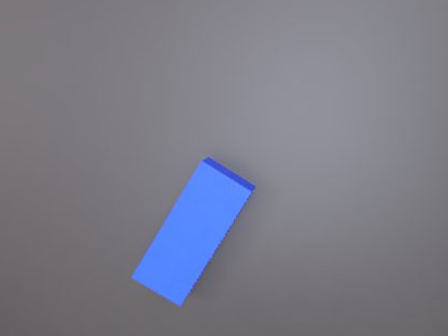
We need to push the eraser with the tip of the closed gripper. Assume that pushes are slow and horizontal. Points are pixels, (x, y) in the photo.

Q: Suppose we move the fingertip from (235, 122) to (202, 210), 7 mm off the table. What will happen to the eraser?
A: It slides along with almost no turn.
